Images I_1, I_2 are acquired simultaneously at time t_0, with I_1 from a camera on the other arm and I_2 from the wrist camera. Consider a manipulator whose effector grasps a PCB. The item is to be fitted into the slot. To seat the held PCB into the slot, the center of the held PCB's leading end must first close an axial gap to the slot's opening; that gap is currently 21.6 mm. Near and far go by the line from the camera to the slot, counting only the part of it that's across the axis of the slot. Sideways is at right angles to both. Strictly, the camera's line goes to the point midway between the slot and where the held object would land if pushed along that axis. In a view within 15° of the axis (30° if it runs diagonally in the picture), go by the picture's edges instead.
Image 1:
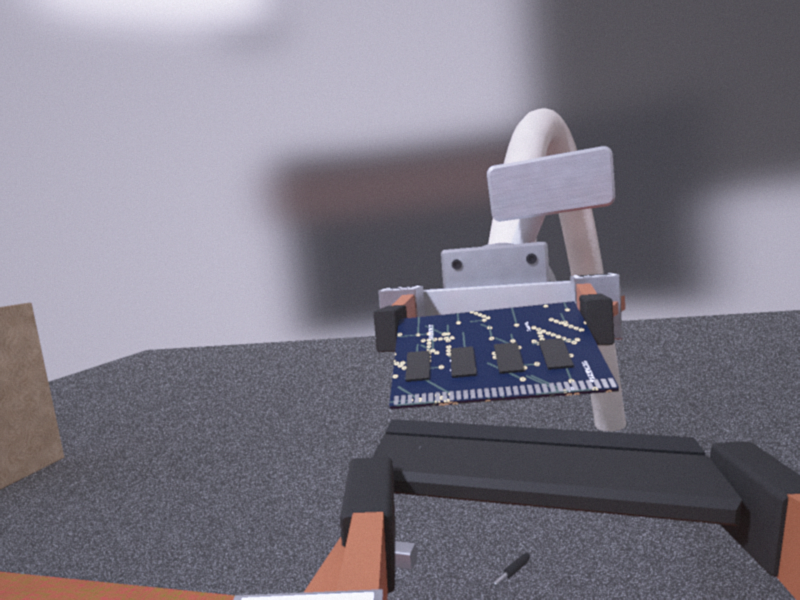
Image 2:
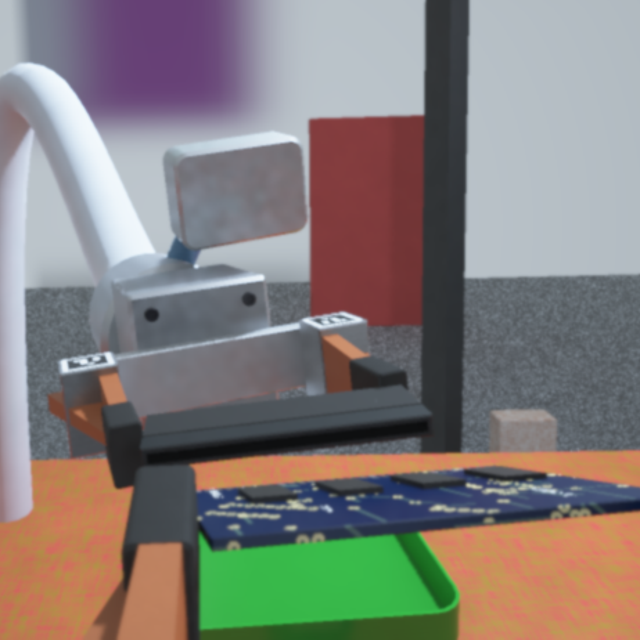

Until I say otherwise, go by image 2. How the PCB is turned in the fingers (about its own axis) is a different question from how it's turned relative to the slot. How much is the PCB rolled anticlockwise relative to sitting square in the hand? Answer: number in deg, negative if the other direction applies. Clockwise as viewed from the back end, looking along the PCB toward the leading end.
1
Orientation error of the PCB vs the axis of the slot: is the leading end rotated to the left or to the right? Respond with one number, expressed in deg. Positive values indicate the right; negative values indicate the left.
-13
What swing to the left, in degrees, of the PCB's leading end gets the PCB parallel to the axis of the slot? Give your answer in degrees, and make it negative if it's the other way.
-13
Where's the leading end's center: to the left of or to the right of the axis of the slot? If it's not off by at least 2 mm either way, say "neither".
right
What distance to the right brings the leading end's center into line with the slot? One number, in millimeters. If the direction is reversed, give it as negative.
-7.1
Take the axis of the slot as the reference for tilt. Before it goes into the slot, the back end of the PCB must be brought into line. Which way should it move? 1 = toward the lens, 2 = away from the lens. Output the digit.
2
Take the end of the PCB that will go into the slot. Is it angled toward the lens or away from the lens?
Away from the lens
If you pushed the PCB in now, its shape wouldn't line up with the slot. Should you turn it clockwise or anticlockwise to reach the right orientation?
Turn it anticlockwise.
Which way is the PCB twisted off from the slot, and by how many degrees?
Clockwise, 4°
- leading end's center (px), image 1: (500, 399)
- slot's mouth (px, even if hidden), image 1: (532, 437)
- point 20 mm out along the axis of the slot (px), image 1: (529, 401)
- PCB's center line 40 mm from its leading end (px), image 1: (486, 322)
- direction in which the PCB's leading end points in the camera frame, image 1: [-0.06, 0.49, -0.87]
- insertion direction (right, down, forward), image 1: [-0.22, 0.20, -0.95]
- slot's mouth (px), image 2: (287, 442)
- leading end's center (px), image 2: (342, 482)
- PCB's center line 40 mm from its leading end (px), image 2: (434, 512)
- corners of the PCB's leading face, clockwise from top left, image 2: (185, 490), (489, 465), (490, 474), (185, 499)
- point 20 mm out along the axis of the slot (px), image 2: (302, 481)
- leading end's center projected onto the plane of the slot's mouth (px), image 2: (320, 440)
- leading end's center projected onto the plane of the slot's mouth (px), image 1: (499, 436)
